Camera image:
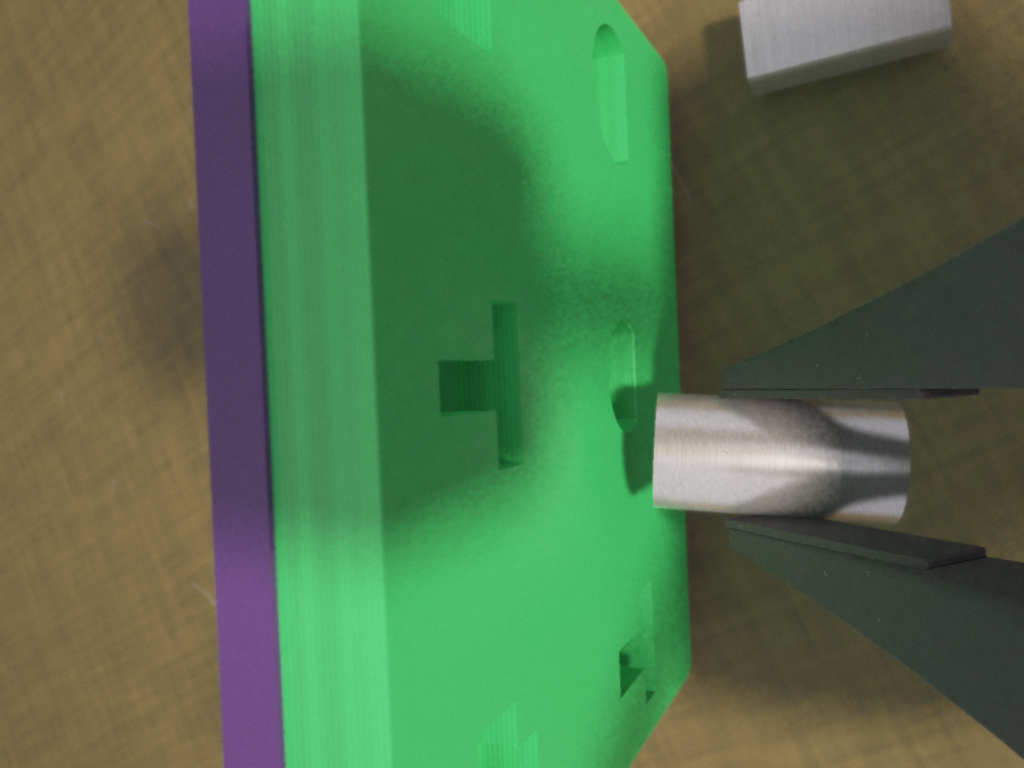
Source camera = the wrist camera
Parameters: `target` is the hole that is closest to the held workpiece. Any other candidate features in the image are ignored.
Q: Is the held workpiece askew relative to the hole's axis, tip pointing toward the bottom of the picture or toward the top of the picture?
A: Up

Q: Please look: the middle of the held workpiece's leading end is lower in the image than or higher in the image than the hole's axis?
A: Lower

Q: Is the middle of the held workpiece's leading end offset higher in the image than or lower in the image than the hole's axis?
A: Lower

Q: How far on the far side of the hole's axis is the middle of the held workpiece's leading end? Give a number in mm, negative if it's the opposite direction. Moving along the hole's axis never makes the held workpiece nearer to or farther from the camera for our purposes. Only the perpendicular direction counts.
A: -5

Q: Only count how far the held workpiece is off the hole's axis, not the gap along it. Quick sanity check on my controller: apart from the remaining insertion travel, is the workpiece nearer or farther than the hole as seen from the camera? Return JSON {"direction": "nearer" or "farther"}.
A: {"direction": "nearer"}

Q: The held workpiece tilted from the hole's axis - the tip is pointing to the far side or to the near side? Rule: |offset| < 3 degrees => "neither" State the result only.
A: Near side

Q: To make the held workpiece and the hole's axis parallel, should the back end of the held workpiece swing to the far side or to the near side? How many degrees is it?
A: Near side, 13 degrees
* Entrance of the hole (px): (626, 376)
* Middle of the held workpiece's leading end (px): (655, 449)
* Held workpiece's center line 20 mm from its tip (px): (791, 457)
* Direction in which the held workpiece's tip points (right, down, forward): [-0.98, -0.04, 0.21]
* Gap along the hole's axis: 6 mm
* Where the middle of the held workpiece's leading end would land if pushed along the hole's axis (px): (618, 449)
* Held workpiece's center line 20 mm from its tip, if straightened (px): (791, 449)
